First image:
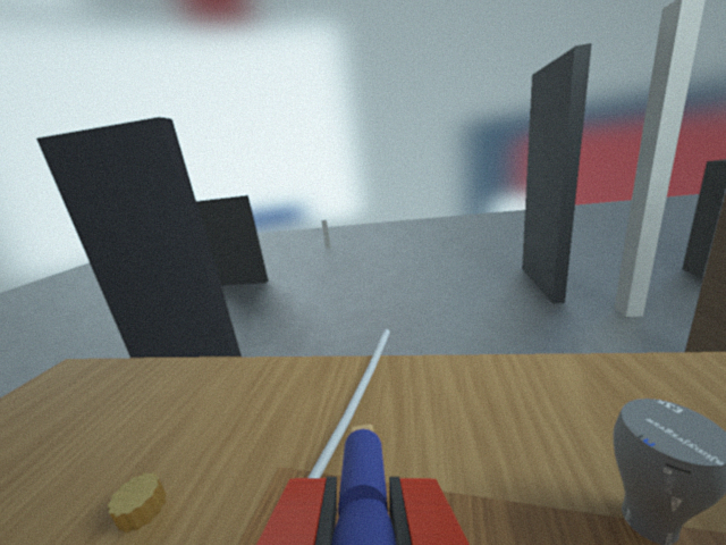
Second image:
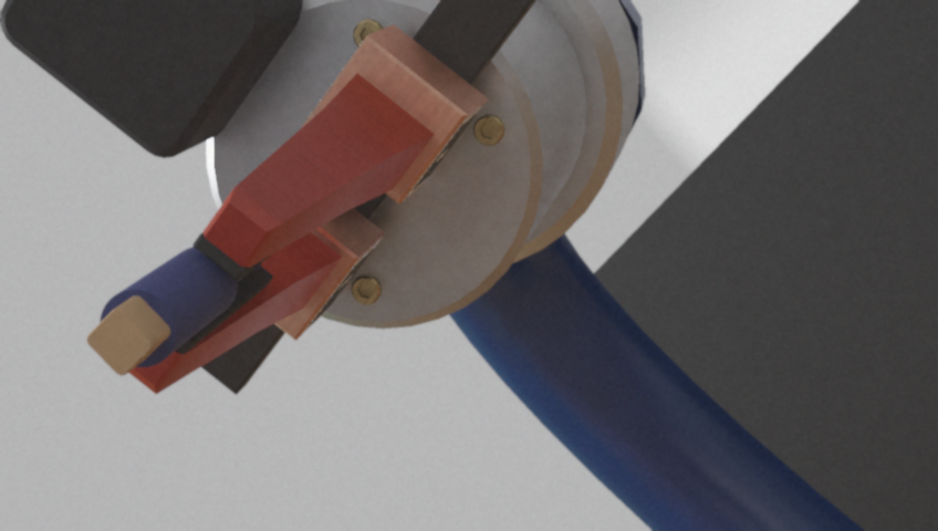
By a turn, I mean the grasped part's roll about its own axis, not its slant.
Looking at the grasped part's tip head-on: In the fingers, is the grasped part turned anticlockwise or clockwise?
Clockwise
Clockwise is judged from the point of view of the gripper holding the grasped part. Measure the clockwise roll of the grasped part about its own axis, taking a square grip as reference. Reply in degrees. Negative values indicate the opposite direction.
-9
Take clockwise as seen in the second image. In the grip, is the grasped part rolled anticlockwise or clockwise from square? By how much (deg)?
Clockwise, 9°
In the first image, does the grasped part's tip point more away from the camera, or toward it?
Away
